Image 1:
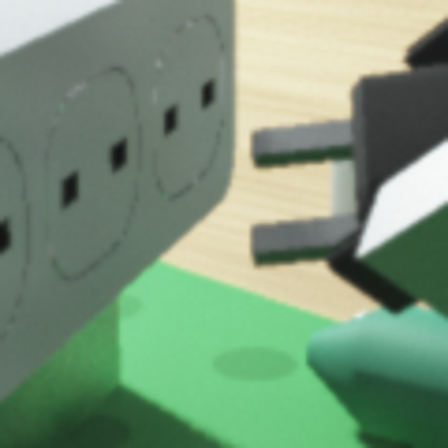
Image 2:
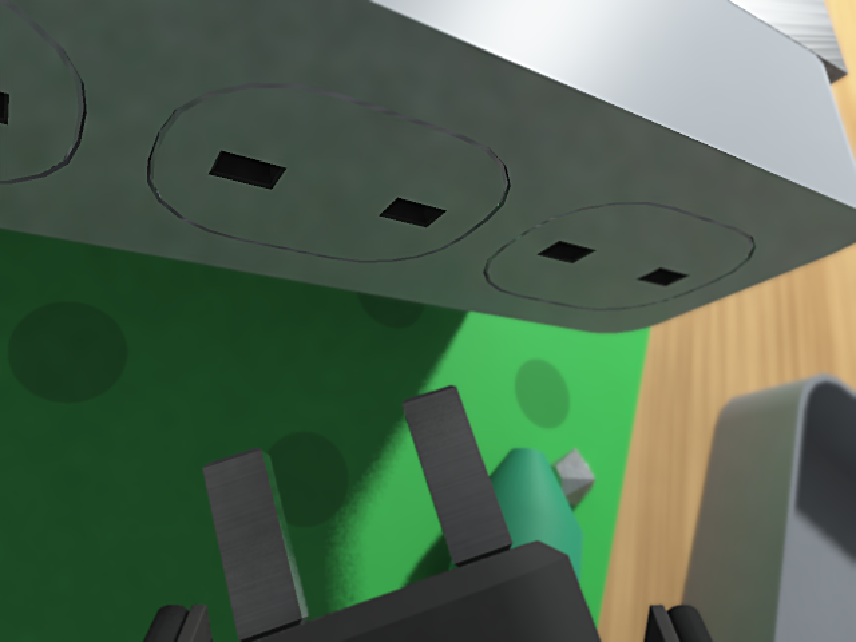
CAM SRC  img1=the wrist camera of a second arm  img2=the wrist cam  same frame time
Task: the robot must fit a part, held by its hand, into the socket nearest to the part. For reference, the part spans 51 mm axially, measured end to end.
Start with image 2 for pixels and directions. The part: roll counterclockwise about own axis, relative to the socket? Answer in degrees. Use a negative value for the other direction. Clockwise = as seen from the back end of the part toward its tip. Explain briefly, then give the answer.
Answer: Across its tip, its midline runs from (207, 466) to (454, 386)
Matched to the socket, that would run from (205, 448) to (436, 407)
So it's rolled about 32° counterclockwise
So: 32
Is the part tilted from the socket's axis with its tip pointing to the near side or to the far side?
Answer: far side
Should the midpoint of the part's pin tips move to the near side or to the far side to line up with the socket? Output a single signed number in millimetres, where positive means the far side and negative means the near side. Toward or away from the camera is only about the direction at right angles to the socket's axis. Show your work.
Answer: Image 2: tip at (333, 426), socket at (335, 193)
Image 1: tip at (251, 196), socket at (95, 172)
Let g be the gap along the axis, d the offset away from image 2's camera, and s the offset to the right in image 2
s ≈ -0.4 mm
In image 2 it looks 25.3 mm out along the axis: 0.85 g + 0.52 d = 25.3
In image 1 it looks 1.5 mm across the axis (down is positive): 0.74 d - 0.67 s = 1.5
Solving: g = 28.7 mm, d = 1.7 mm
So: -1.7
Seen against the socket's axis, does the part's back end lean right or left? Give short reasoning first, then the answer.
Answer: Tip at (333, 426)
20 mm back along its center line: (387, 613)
If it were straight, that would be at (335, 623)
The difference has a component of 52.0 px right
At about 10.03 px/mm, that's 52.0 / 10.03 = 5.2 mm
Its back end leans asin(5.2 / 20) = 15° that way, so its tip points left
So: right
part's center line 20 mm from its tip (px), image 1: (369, 184)
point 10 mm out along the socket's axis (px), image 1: (148, 177)
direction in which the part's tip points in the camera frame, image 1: [-0.98, 0.11, 0.18]
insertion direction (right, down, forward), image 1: [-0.93, -0.09, 0.35]
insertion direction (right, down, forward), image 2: [-0.06, -0.94, 0.35]
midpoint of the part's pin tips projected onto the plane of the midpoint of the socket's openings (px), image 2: (332, 200)
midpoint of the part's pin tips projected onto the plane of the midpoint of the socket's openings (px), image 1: (96, 181)
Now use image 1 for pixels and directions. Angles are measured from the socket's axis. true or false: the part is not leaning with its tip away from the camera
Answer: true
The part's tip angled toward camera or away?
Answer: toward
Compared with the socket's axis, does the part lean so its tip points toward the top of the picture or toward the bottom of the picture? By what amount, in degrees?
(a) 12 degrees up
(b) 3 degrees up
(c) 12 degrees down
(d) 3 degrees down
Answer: c
